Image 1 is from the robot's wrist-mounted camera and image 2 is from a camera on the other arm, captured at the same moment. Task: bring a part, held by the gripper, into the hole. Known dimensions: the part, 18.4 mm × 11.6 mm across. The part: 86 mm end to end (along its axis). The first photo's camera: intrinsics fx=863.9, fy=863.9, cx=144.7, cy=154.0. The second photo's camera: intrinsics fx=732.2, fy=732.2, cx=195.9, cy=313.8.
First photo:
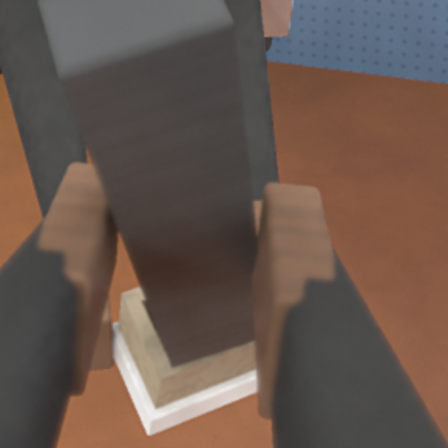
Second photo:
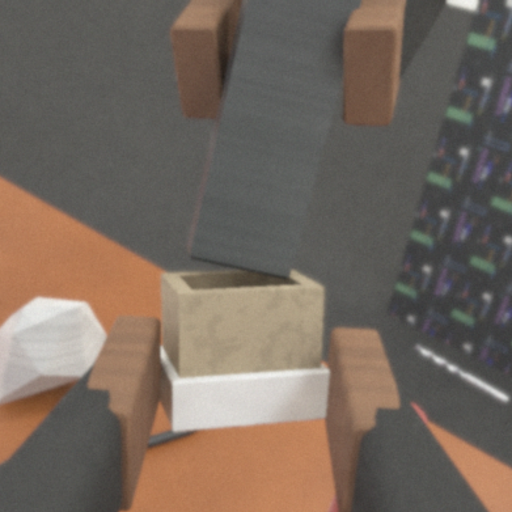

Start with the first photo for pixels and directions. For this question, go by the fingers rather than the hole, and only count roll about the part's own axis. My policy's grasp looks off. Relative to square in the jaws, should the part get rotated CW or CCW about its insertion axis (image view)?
CW
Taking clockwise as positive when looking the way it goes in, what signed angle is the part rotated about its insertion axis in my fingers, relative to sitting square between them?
-22°
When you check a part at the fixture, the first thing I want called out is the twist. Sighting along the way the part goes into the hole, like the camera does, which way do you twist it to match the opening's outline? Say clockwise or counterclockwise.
counterclockwise
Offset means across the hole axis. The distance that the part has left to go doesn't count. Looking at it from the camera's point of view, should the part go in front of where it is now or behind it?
behind
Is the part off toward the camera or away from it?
toward
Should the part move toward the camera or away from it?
away
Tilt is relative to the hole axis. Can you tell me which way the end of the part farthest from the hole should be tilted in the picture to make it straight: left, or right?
Right
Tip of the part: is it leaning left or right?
Right.
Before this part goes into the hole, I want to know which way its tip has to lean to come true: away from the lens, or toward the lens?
Toward the lens
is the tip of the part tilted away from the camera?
yes
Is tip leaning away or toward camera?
away
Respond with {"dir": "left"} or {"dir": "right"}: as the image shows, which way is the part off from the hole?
{"dir": "right"}
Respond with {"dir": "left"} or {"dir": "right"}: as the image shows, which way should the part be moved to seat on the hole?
{"dir": "left"}
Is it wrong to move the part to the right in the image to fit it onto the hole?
Yes
